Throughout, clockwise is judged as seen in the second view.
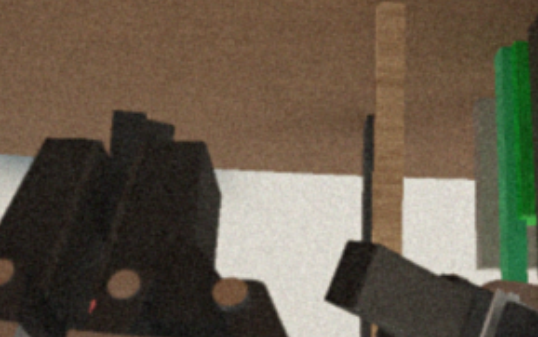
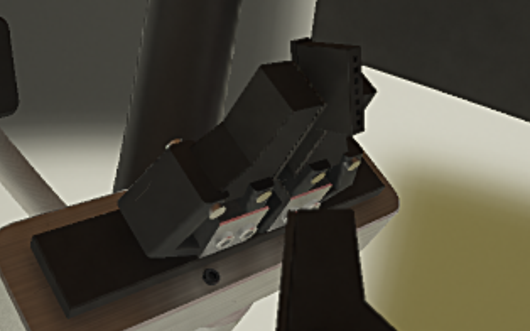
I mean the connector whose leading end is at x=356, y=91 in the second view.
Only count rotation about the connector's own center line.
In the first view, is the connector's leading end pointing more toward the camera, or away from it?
Away
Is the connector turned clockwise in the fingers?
No
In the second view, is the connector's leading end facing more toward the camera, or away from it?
Toward
